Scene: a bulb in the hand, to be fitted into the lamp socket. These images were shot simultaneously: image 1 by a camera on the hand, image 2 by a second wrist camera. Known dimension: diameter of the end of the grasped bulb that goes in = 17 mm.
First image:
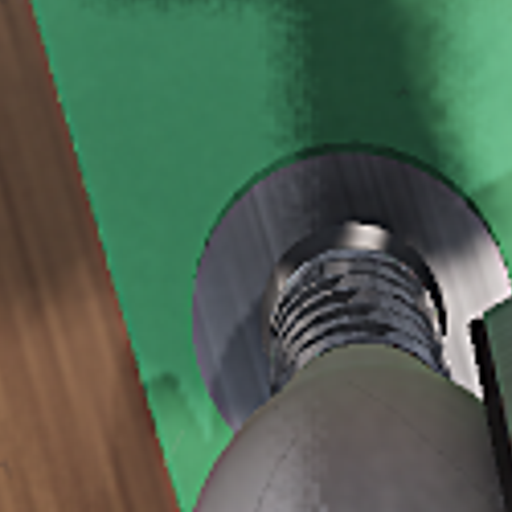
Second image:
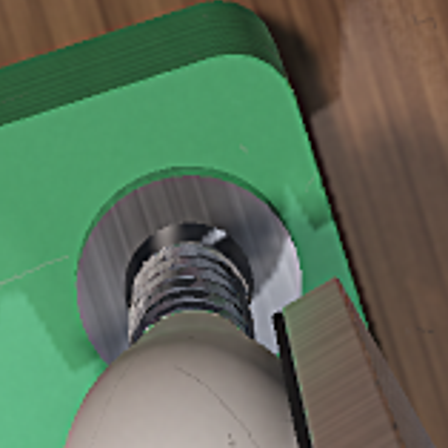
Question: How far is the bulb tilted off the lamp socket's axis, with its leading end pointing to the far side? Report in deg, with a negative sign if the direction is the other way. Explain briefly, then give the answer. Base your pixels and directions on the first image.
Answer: If it were straight, the bulb would be seen about 27° from end-on
It's seen about 30° from end-on
Its rear end leans 30 - 27 = 3° to the far side, so its leading end points to the near side
Answer: -3

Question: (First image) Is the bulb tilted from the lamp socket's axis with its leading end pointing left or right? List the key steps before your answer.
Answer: Leading end at (354, 329)
20 mm back along its center line: (368, 465)
If it were straight, that would be at (357, 453)
The difference has a component of 10.1 px right
At about 11.72 px/mm, that's 10.1 / 11.72 = 0.9 mm
Its rear end leans asin(0.9 / 20) = 3° that way, so its leading end points left
Answer: left
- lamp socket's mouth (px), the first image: (352, 321)
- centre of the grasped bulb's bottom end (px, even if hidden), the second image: (189, 299)
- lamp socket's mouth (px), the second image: (188, 286)
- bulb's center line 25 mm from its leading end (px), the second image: (197, 424)
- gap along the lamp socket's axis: 2.3 mm
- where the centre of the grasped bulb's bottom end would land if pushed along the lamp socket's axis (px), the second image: (188, 289)
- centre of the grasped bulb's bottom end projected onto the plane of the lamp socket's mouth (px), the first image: (353, 317)
